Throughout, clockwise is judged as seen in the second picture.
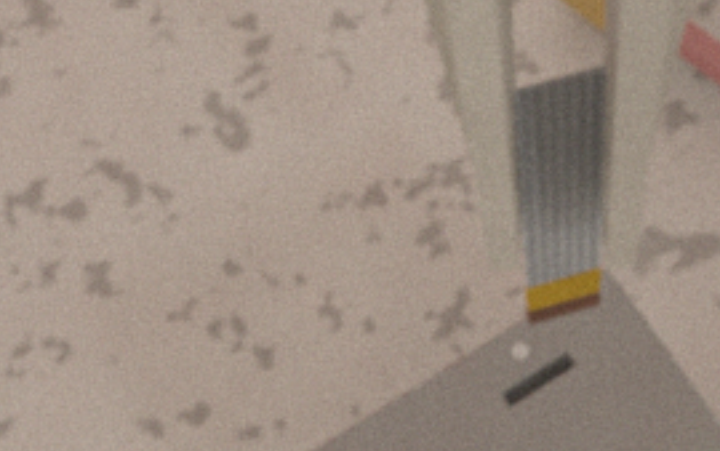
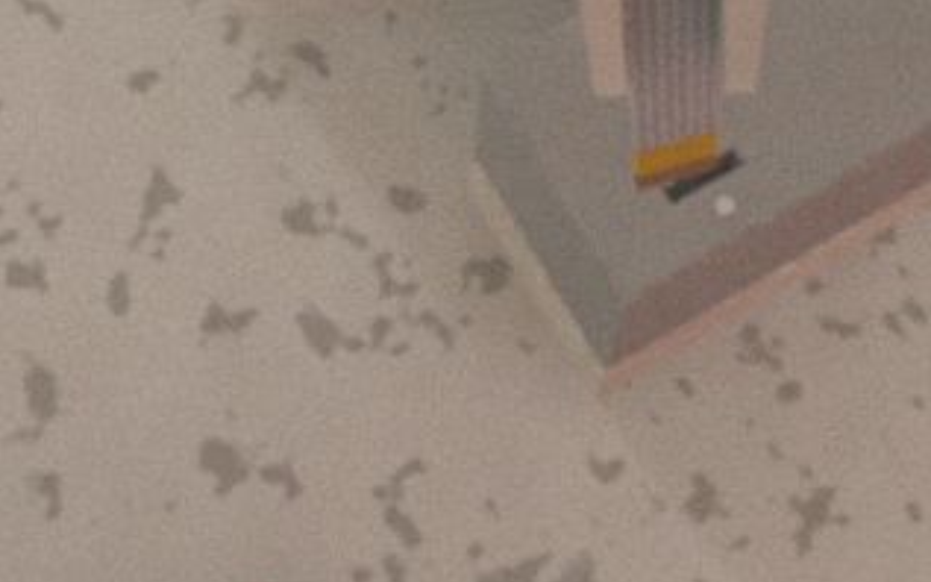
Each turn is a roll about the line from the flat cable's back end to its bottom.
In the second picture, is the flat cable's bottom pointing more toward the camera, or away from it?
Away
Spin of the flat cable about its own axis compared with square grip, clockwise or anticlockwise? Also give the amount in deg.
16.7° anticlockwise
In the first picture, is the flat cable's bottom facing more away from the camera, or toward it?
Away
